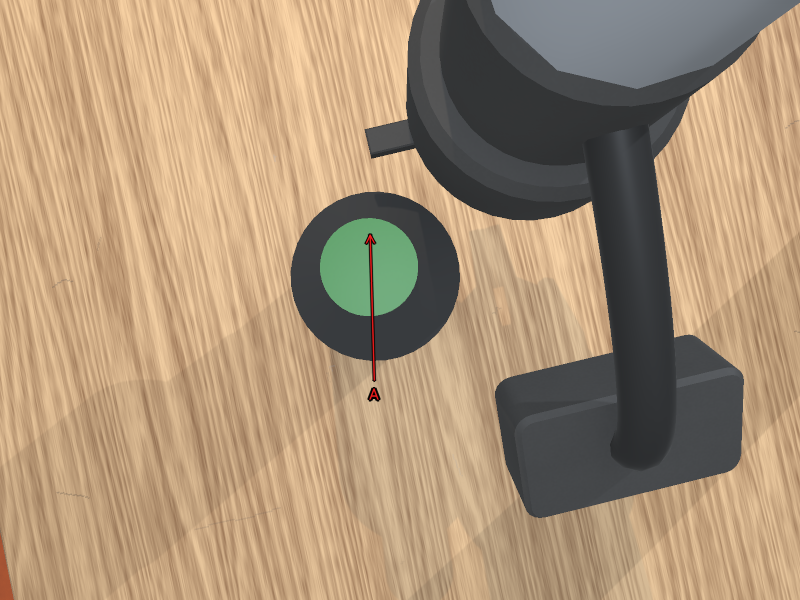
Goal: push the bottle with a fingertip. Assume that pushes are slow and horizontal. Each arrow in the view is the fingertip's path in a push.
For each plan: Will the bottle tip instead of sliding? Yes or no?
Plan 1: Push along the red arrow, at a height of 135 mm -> Yes
